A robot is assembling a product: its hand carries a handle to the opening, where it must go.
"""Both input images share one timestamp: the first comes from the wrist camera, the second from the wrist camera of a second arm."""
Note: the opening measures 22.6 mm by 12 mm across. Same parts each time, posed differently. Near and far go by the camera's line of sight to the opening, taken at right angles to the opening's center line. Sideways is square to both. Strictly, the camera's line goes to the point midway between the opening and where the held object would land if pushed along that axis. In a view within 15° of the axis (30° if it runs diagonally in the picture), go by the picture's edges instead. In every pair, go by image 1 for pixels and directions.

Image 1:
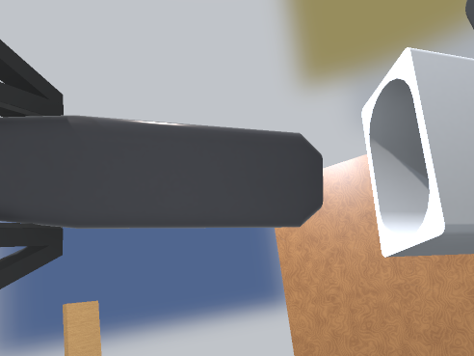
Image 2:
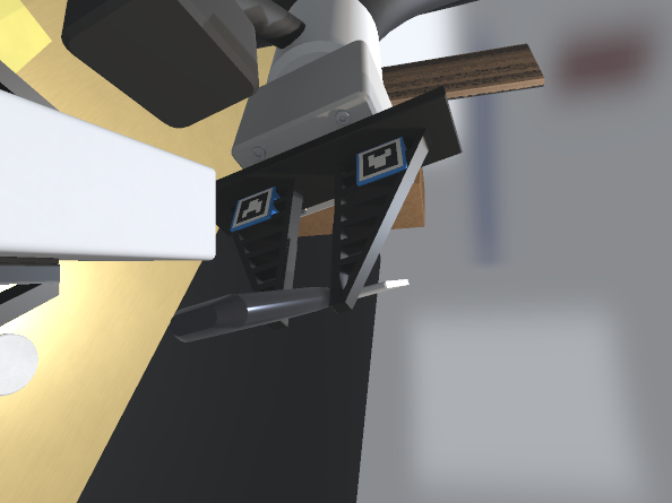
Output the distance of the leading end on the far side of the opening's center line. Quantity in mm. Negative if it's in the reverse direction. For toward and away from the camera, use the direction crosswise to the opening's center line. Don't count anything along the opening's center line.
17.6

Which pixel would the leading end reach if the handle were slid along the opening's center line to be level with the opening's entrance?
(343, 182)

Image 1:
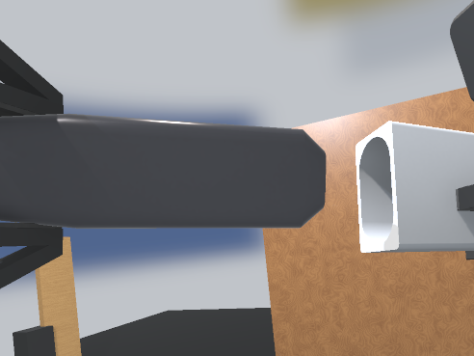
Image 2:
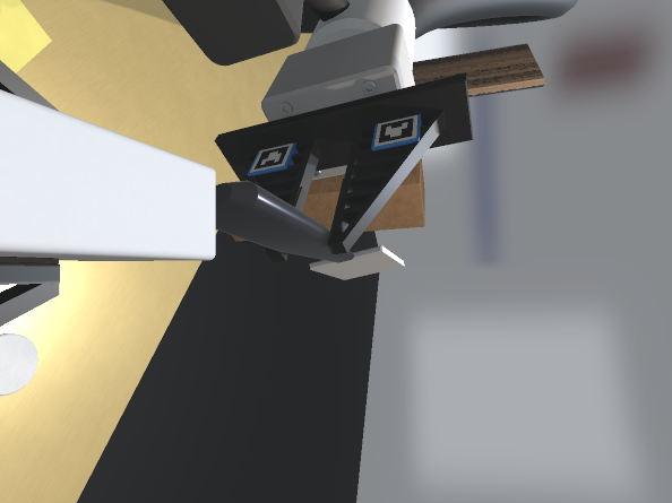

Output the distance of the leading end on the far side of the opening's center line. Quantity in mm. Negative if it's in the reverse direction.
-5.7

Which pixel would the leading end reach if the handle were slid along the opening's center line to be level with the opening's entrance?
(391, 184)

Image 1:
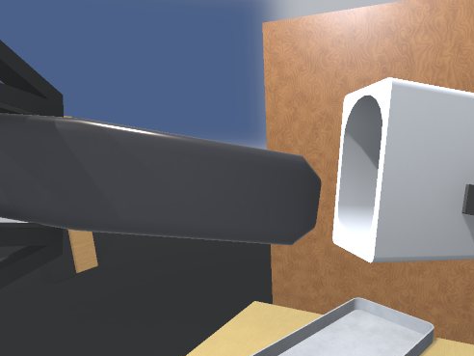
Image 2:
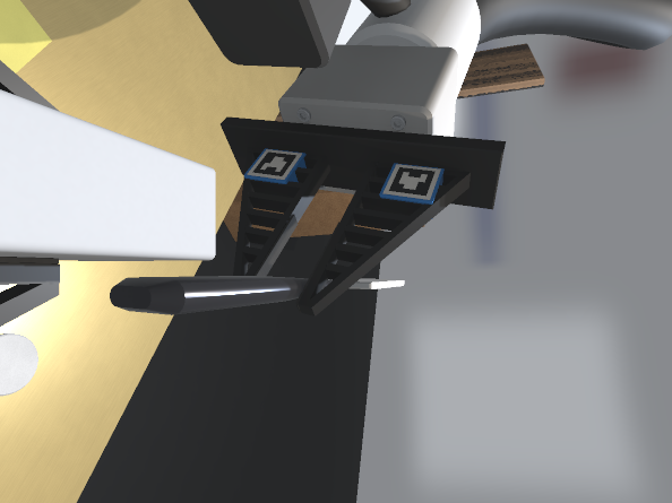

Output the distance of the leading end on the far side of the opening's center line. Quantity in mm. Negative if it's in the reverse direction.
13.7

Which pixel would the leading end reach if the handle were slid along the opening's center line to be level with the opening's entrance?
(321, 203)

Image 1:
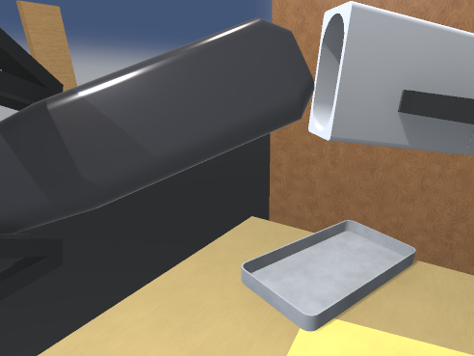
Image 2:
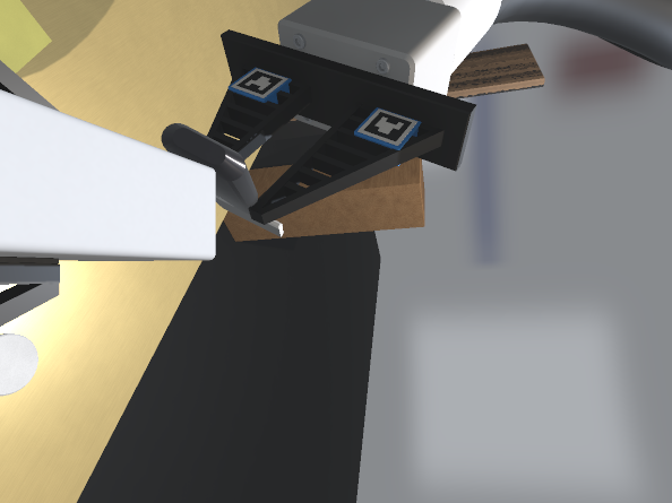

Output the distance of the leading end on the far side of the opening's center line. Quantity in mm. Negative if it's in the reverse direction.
-14.6

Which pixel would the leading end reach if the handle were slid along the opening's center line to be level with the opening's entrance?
(358, 71)
